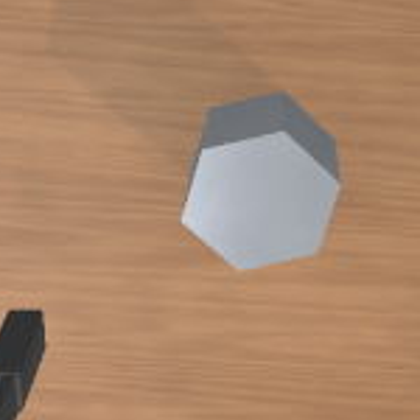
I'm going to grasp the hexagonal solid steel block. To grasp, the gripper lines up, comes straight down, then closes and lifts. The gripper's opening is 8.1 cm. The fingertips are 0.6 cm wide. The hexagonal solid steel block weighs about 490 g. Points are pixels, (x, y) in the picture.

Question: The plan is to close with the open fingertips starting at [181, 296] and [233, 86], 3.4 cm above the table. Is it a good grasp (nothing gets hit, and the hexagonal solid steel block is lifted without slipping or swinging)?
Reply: No.
